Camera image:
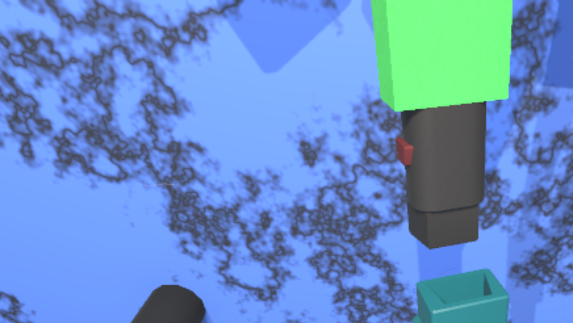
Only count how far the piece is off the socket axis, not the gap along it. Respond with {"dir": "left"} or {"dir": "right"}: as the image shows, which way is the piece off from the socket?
{"dir": "left"}

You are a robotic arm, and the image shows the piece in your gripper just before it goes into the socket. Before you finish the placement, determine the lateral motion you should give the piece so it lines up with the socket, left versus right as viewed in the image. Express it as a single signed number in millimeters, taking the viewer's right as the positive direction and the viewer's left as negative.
+3 mm

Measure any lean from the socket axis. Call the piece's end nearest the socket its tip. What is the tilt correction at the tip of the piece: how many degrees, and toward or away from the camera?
3° away from the camera

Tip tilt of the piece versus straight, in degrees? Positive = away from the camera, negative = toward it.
-3°
